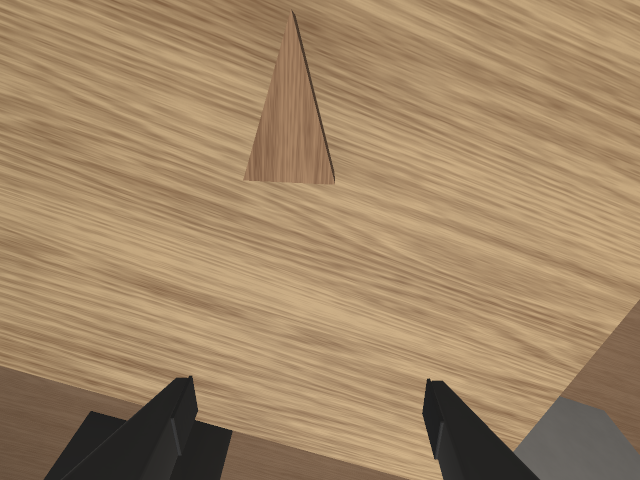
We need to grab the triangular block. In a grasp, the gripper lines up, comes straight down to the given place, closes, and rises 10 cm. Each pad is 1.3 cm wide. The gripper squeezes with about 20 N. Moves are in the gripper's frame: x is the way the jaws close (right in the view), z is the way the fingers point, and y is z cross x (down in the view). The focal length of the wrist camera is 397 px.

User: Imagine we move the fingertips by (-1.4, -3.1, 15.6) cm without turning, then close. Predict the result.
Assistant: It's held firmly, and lifts cleanly.

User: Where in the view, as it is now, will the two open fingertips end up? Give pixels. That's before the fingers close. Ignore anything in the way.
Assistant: (244, 162) and (350, 162)

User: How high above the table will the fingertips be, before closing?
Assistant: 1.0 cm

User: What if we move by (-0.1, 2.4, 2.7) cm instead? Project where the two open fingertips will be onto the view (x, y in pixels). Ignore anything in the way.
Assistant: (222, 386) and (397, 388)

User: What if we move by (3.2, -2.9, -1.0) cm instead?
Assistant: (302, 333) and (585, 336)

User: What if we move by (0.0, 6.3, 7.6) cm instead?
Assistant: (255, 374) and (379, 376)
